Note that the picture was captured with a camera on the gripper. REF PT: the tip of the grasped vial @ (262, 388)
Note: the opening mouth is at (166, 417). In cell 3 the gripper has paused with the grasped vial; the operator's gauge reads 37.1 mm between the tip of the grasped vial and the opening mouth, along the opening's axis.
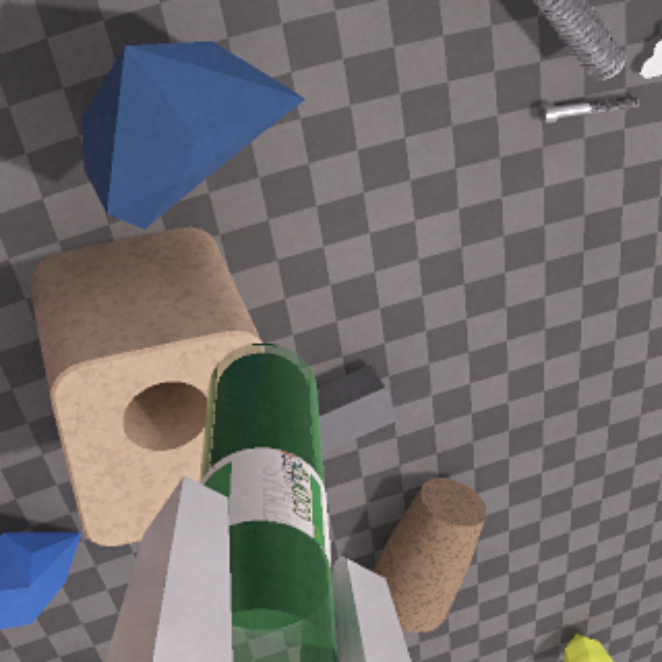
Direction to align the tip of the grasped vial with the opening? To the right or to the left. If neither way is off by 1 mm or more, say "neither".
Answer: left

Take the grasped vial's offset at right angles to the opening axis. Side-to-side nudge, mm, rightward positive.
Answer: -17.4 mm

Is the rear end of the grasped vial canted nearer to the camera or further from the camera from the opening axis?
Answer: nearer

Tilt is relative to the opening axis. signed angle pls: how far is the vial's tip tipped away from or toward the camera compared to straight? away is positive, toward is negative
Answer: +14°

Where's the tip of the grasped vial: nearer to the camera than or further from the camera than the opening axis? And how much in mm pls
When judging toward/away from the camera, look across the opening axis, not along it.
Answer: nearer, 31.0 mm

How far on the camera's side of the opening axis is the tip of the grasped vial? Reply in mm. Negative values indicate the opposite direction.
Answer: 31.0

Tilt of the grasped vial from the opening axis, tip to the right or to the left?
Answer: right

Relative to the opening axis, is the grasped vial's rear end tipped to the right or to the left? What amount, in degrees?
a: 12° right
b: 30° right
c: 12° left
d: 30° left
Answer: c

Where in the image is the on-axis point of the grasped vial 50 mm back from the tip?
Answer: (261, 596)

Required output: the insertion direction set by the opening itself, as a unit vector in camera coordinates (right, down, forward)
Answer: [-0.25, -0.74, 0.62]

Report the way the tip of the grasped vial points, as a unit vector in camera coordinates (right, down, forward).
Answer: [0.02, -0.64, 0.77]

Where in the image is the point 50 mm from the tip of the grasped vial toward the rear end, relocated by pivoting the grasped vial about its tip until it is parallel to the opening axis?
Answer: (369, 637)

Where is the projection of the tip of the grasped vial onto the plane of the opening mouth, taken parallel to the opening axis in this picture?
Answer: (208, 265)

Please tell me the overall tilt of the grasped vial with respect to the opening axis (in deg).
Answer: 18°
